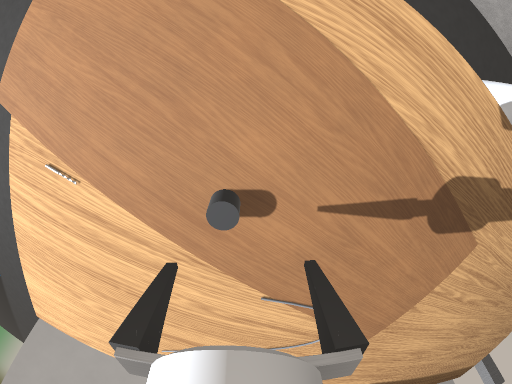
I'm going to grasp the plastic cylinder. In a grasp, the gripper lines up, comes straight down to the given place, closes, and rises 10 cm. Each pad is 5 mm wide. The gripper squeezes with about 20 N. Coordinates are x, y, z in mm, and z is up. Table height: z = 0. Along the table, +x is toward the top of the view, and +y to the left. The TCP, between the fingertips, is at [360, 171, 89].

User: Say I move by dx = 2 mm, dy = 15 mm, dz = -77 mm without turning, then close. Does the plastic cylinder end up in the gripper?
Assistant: Yes.
